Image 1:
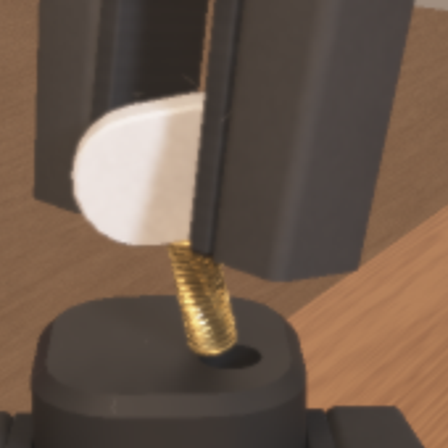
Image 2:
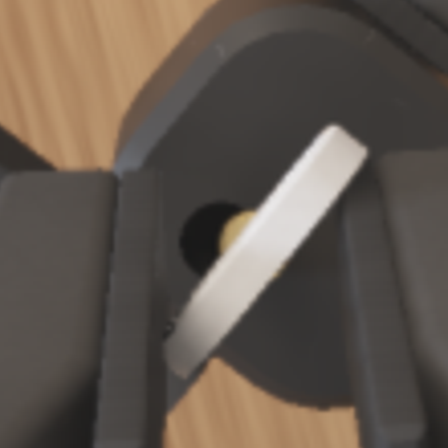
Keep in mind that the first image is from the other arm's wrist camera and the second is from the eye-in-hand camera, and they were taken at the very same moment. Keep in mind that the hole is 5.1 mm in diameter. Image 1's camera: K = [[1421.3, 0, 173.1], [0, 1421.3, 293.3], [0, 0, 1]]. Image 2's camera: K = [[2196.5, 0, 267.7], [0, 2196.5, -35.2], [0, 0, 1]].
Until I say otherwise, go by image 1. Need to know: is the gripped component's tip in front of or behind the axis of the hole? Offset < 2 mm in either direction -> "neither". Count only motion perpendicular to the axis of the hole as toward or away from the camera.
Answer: neither
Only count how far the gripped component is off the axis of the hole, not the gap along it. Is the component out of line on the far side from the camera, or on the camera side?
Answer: On the far side from the camera, 1 mm.
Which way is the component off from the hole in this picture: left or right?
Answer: left
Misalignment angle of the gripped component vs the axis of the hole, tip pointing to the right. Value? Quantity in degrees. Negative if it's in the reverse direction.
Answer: 10
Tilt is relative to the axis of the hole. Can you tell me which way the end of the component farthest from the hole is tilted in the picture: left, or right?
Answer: Left
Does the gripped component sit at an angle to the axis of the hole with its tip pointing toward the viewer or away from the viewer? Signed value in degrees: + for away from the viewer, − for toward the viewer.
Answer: 9
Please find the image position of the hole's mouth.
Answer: [230, 356]
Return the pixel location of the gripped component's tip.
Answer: [213, 342]
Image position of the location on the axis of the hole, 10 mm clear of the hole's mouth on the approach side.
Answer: [230, 238]
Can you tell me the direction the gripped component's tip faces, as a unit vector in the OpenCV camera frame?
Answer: [0.19, 0.85, 0.49]
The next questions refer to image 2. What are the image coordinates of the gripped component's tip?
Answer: [253, 243]
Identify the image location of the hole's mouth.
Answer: [221, 242]
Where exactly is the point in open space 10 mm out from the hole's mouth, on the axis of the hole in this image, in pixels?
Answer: [222, 288]
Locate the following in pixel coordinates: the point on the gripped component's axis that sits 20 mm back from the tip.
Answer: [260, 251]
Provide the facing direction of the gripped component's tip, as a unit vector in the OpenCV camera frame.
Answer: [-0.02, 0.11, 0.99]
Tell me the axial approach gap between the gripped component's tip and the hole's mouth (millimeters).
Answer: 1 mm
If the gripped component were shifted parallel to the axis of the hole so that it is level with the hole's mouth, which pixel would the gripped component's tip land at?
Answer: [253, 241]
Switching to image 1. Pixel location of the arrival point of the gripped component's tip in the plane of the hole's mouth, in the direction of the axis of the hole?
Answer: [213, 349]
